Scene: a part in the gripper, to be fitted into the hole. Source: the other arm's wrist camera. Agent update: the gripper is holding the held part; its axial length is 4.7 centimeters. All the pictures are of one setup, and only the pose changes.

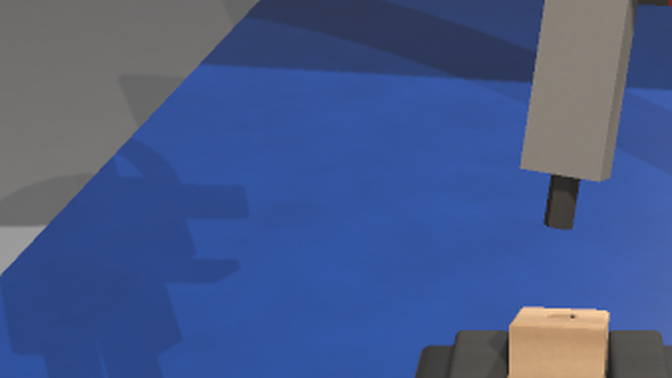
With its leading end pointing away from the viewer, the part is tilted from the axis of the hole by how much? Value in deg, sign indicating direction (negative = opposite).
+2
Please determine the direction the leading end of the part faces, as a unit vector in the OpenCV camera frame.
[-0.15, 0.98, 0.11]

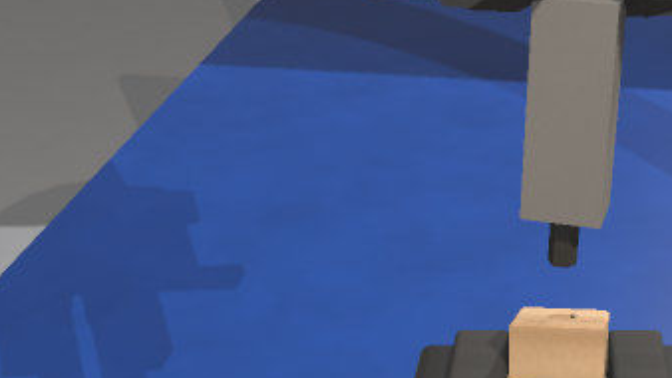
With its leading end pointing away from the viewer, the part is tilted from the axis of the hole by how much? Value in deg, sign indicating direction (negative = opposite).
+15
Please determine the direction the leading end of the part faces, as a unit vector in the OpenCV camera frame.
[-0.07, 0.94, 0.34]

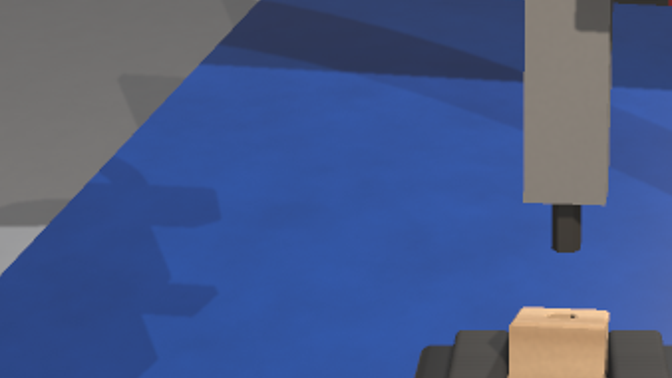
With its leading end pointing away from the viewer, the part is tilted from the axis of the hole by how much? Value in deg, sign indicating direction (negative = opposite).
+8
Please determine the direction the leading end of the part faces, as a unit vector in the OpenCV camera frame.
[-0.02, 0.97, 0.22]

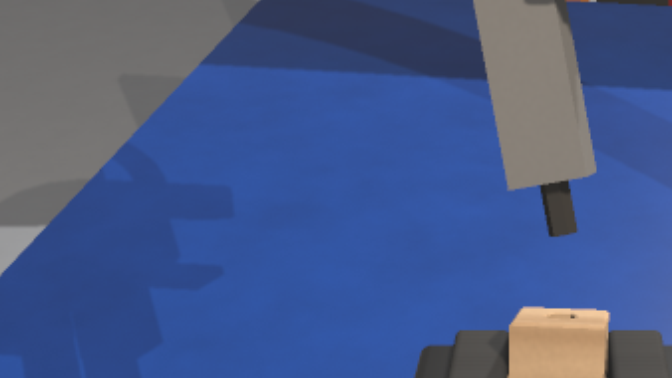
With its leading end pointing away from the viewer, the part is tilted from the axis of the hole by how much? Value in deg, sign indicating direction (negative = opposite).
-1
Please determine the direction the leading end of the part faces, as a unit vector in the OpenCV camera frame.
[0.18, 0.98, 0.06]

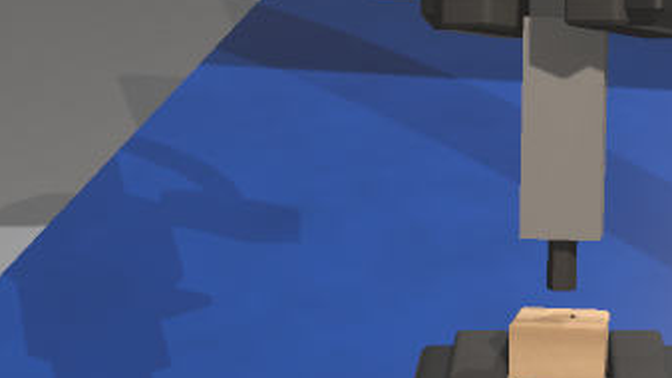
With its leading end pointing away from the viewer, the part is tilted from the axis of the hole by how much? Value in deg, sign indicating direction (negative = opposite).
0
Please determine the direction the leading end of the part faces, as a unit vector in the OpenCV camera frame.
[-0.02, 1.00, 0.08]

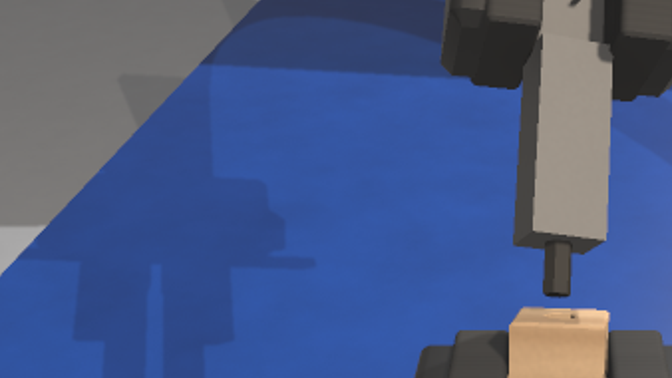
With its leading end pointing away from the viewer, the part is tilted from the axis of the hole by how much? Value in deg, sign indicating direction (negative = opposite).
-21
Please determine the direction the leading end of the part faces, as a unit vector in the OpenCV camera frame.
[-0.05, 0.96, -0.28]

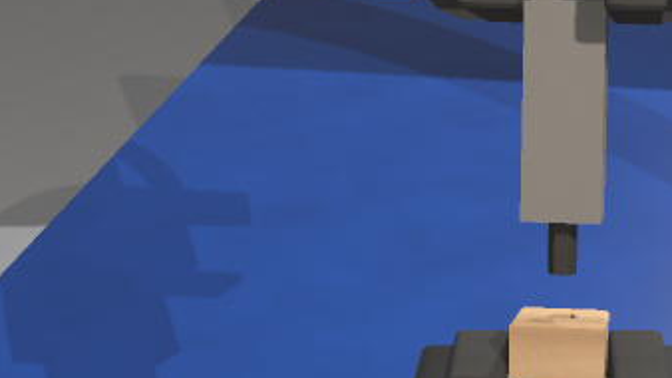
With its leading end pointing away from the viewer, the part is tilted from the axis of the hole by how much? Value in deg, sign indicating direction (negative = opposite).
0
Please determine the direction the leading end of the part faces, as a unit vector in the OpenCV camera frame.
[-0.02, 1.00, 0.08]

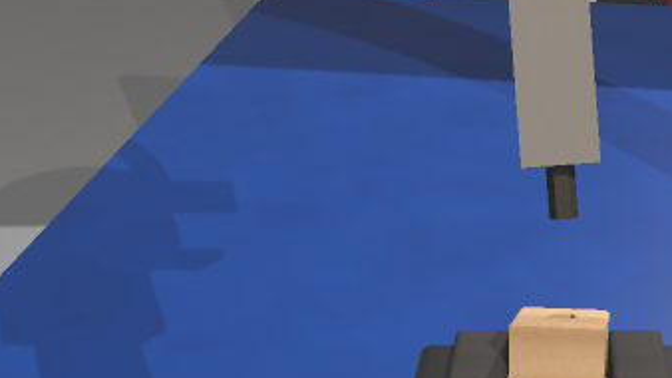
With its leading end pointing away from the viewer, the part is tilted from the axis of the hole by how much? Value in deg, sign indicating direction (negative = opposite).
-3
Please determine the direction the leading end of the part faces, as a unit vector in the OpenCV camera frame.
[0.07, 1.00, 0.03]
